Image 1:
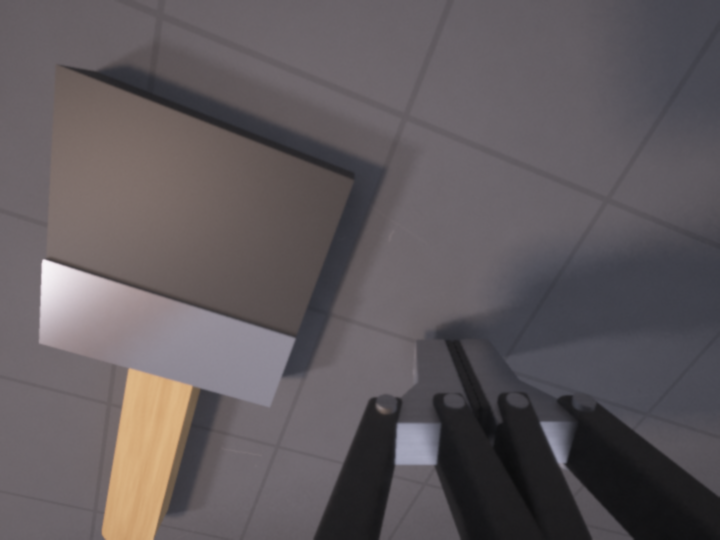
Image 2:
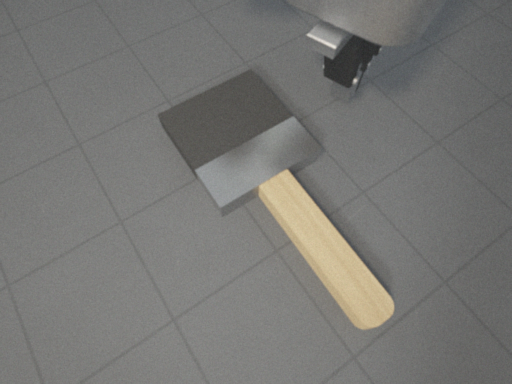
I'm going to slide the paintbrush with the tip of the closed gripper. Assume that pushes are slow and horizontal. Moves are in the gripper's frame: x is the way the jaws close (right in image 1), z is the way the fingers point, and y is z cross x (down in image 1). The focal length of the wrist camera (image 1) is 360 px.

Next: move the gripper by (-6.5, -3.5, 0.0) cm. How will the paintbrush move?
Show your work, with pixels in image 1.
The push goes from (450, 356) to (219, 250).
In image 1, it goes mostly left.
The center of mass is at (177, 333).
The push's line passes above the center of mass.
Pushing left, above the center of mass, turns it counterclockwise.
Answer: It slides, and turns counterclockwise by about 25° (seen from above).

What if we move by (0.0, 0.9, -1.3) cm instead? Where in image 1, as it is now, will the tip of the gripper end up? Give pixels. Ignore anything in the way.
(458, 410)
